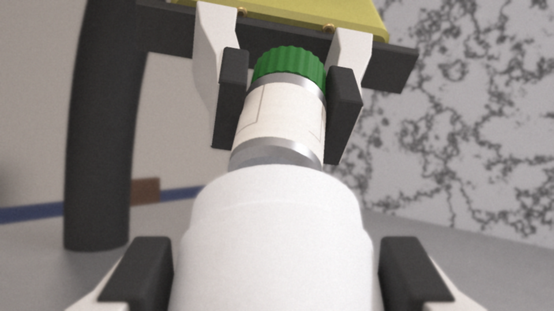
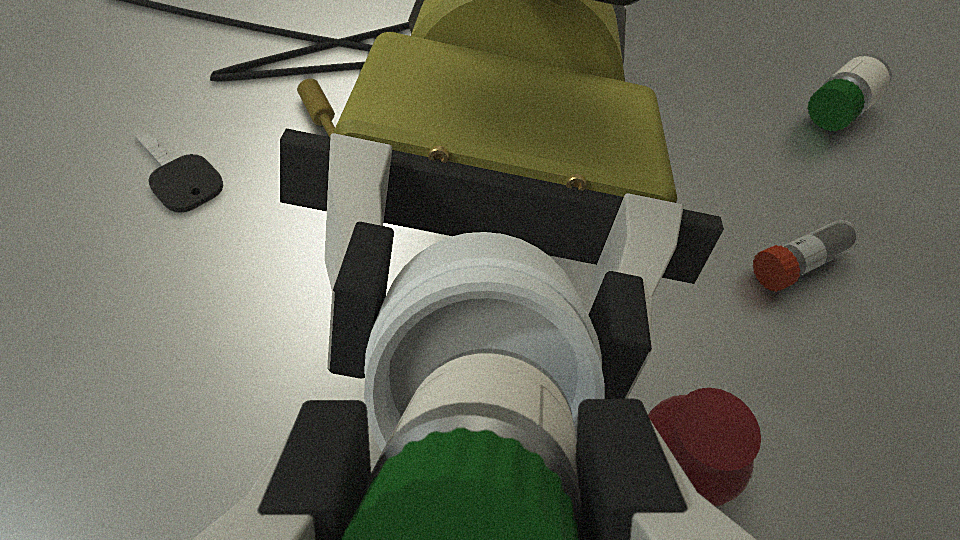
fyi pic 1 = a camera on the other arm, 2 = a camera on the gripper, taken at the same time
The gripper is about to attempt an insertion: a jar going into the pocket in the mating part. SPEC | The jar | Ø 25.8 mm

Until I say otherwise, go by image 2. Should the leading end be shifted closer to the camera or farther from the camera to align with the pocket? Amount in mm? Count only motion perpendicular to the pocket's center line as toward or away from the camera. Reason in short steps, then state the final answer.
Image 2: leading end at (491, 424), pocket at (484, 397)
Image 1: leading end at (273, 182), pocket at (275, 219)
Let g be the gap along the axis, d the offset away from image 2's camera, and s the offset to the right in image 2
s ≈ 0.9 mm
In image 2 it looks 4.1 mm out along the axis: 0.42 g + 0.91 d - 0.01 s = 4.1
In image 1 it looks 10.0 mm out along the axis: 0.83 g - 0.54 d + 0.14 s = 10.0
Solving: g = 11.4 mm, d = -0.8 mm
Answer: farther, 0.8 mm
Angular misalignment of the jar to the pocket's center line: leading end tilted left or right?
right
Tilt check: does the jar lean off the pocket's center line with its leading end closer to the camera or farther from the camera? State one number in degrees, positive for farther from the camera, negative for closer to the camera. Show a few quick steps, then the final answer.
If it were straight, the jar would be seen about 27° from end-on
It's seen about 22° from end-on
Its rear end leans 27 - 22 = 5° closer to the camera, so its leading end points farther from the camera
Answer: 5
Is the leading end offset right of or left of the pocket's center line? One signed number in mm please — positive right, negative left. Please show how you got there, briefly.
Leading end at (491, 424), pocket at (484, 397)
Gap along the axis ≈ 11.4 mm
Pushed straight in, it lands at (489, 393)
Its miss has a component of 5.2 px right
Scale that way ≈ 5.77 px/mm
Offset = 5.2 / 5.77 = 0.9 mm
Answer: 0.9
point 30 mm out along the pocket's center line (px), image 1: (275, 136)
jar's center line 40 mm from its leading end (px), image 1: (288, 84)
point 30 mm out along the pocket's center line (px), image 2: (488, 493)
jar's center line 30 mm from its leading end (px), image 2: (470, 520)
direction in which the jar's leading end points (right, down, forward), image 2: [0.10, -0.17, 0.98]
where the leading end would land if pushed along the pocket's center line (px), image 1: (273, 217)
